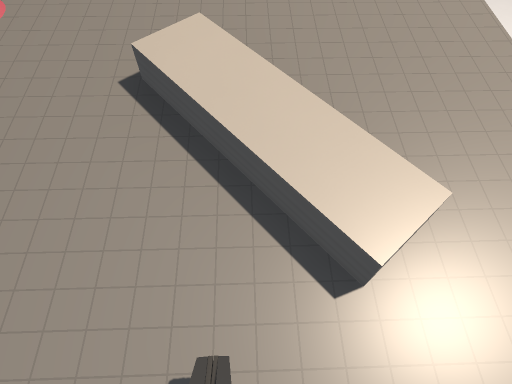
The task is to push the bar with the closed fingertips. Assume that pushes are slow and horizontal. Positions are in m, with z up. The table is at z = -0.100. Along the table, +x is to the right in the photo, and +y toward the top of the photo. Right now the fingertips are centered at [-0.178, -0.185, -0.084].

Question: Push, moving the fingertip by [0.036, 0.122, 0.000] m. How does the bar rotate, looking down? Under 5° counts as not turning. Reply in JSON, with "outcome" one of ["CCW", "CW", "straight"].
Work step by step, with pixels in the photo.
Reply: The push goes from [213, 362] to [306, 79].
In the photo, it goes mostly up.
The center of mass is at [266, 124]. Projected to the push's height, it's at [266, 116].
The push's line passes right of the center of mass.
Pushing up, right of the center of mass, turns it counterclockwise.
Answer: {"outcome": "CCW"}
